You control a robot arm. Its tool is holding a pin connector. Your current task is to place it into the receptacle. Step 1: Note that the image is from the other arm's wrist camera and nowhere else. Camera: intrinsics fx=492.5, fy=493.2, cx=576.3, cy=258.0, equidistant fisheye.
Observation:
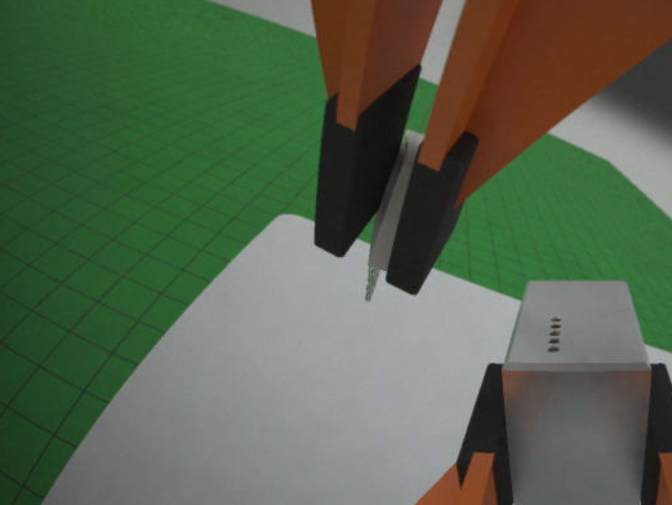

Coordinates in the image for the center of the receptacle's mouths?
x=554, y=333
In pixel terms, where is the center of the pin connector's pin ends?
x=369, y=280
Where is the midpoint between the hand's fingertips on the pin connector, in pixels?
x=386, y=236
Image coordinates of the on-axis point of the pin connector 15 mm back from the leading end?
x=396, y=202
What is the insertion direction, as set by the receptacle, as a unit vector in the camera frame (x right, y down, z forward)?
[0.00, 0.96, 0.28]
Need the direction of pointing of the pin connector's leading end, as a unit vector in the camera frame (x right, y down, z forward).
[-0.46, 0.80, 0.39]
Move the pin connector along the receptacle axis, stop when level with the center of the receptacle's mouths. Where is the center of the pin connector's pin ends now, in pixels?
x=374, y=312
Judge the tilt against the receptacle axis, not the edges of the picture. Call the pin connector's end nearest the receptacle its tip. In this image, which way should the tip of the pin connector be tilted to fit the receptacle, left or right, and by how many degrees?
Right, 24 degrees
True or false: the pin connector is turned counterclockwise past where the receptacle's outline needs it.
True
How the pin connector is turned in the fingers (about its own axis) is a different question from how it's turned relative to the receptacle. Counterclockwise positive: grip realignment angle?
-21°
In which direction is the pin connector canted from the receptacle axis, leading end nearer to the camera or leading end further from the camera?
further
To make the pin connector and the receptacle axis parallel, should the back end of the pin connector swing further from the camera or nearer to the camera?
further
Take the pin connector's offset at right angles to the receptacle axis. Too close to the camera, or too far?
Too far.
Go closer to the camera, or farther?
Closer.
